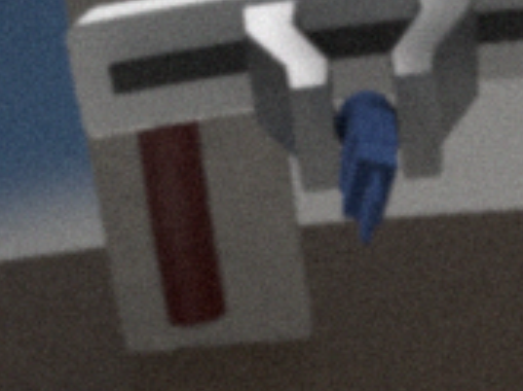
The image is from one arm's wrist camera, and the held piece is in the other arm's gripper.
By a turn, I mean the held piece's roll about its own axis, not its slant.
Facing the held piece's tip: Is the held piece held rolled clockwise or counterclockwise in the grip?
Clockwise

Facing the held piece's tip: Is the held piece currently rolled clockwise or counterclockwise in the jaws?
Clockwise
